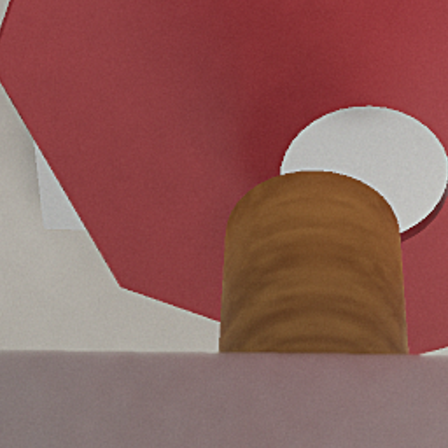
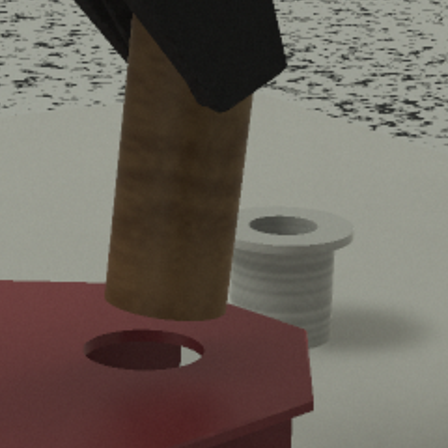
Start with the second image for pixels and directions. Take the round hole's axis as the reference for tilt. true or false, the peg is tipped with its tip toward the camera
true

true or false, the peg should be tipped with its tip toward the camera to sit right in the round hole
false

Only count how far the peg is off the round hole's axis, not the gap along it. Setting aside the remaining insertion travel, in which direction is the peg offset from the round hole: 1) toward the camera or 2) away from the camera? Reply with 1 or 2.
1

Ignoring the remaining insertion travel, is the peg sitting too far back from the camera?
No.

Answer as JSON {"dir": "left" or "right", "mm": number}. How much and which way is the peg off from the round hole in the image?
{"dir": "right", "mm": 3}

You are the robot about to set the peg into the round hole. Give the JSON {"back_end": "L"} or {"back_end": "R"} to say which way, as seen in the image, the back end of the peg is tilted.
{"back_end": "R"}

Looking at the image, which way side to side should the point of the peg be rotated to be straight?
Right

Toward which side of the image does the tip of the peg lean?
Left
